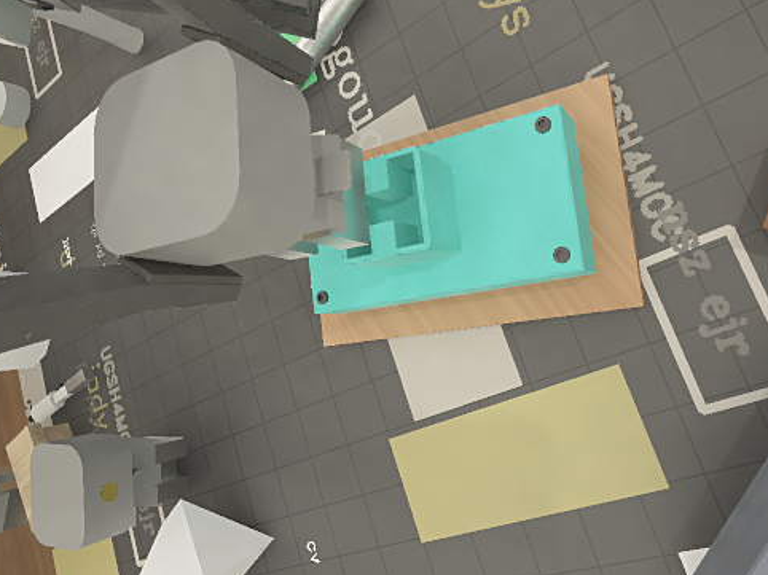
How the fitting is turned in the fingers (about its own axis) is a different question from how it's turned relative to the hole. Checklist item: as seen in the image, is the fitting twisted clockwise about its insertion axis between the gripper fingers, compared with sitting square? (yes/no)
No

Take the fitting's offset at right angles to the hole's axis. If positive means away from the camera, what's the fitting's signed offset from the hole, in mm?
+6 mm

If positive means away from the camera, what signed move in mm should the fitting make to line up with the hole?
-6 mm

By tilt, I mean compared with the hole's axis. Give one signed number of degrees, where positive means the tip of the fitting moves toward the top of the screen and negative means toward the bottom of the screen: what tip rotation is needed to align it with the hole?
3

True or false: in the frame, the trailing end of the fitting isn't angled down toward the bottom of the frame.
True

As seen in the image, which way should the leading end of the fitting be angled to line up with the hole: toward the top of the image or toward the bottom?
top

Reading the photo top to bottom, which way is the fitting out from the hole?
Toward the bottom
